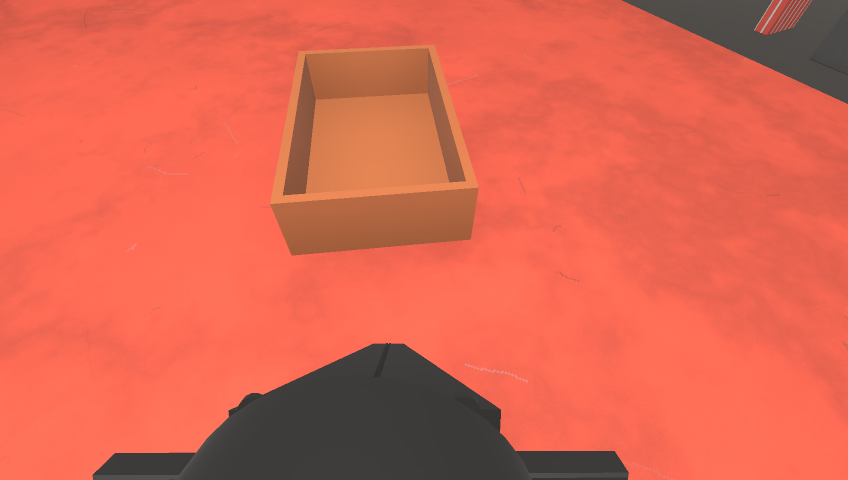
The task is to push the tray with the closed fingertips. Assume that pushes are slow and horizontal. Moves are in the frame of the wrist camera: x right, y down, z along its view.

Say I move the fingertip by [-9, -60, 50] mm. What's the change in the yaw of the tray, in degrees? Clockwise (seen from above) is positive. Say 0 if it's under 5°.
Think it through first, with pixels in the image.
The push goes from [388, 359] to [377, 188].
In the image, it goes mostly up.
The center of mass is at [374, 141].
The push's line passes through the center of mass.
Pushing up, through the center of mass, slides it with almost no turn.
Answer: 0
